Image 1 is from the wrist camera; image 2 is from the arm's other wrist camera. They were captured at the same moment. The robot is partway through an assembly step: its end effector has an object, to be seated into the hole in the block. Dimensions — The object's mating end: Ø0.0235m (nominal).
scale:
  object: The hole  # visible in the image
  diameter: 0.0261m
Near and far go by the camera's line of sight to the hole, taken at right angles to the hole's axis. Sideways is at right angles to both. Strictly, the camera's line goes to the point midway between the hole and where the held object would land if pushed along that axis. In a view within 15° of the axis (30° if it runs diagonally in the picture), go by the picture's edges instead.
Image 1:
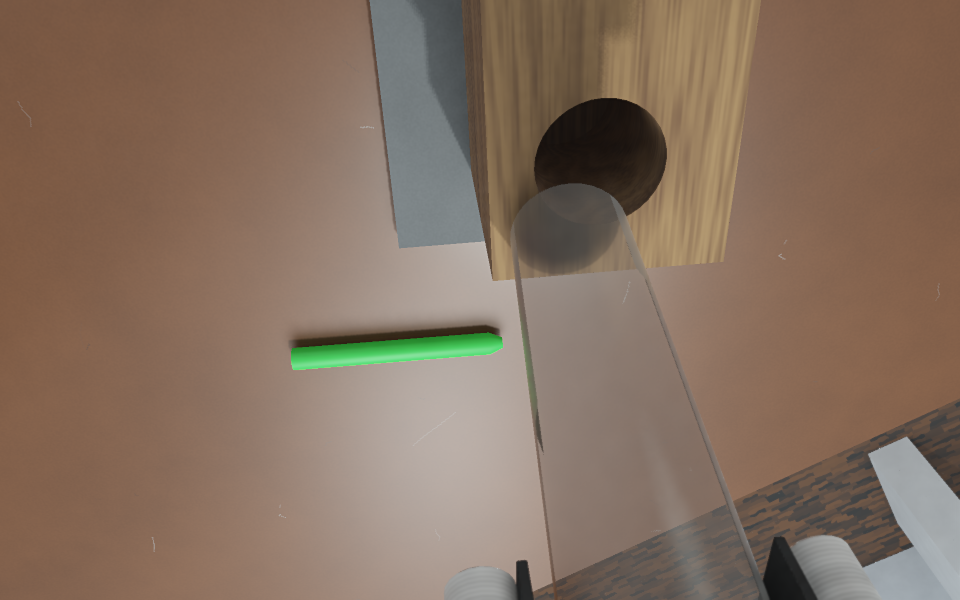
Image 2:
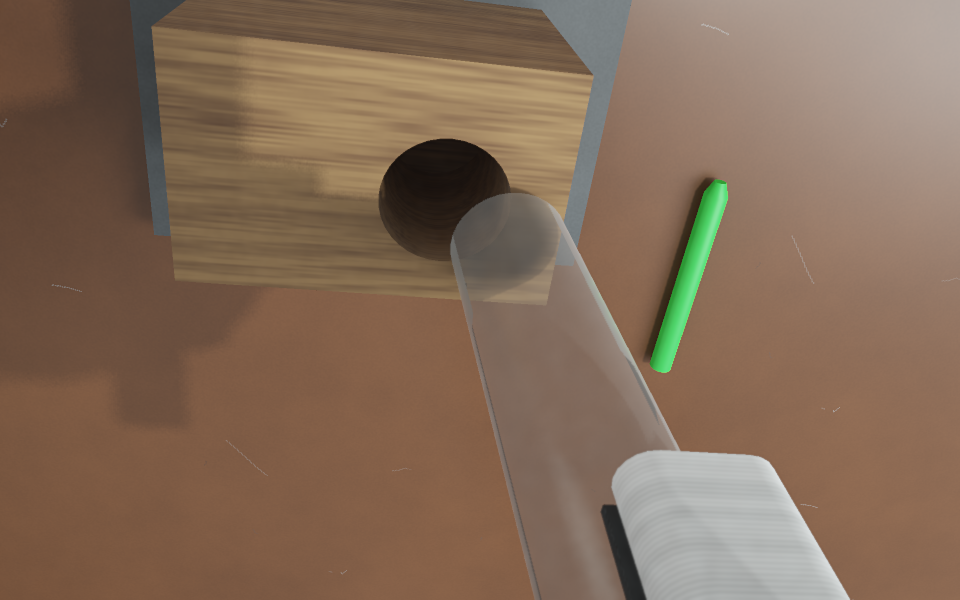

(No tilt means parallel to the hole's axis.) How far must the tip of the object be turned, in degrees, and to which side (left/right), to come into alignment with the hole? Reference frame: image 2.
4 degrees, right
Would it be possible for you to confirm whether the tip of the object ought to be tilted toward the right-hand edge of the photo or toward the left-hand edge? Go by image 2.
It ought to be tilted toward the right-hand edge.
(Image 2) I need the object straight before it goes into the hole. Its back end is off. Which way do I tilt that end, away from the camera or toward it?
Toward the camera.
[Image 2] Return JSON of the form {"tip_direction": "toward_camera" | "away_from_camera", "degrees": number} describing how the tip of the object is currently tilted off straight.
{"tip_direction": "toward_camera", "degrees": 4}
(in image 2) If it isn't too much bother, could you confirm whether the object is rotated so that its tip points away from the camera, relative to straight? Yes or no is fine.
No
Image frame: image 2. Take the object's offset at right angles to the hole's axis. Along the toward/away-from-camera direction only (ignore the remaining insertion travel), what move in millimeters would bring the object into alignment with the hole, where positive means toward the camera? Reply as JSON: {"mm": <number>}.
{"mm": 10.1}
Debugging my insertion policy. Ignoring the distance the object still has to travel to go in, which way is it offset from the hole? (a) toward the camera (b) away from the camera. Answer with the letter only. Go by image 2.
b
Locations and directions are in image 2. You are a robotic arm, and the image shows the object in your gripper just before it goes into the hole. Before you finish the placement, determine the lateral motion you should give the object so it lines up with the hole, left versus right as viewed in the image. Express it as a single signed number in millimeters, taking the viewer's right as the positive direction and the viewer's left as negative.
-10.7 mm
